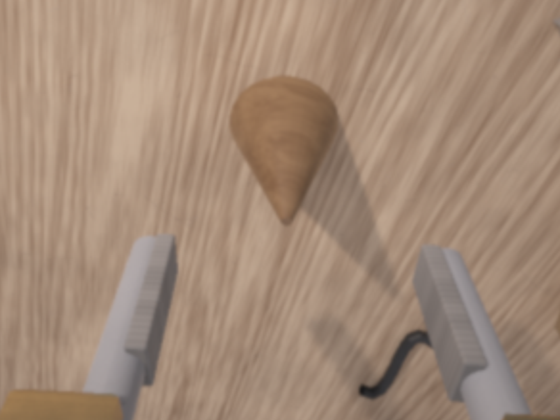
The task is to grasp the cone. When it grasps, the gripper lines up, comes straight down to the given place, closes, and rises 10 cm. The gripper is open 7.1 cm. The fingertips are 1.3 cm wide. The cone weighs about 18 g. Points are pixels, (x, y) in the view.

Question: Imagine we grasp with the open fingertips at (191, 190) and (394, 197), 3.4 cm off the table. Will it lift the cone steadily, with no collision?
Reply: Yes.
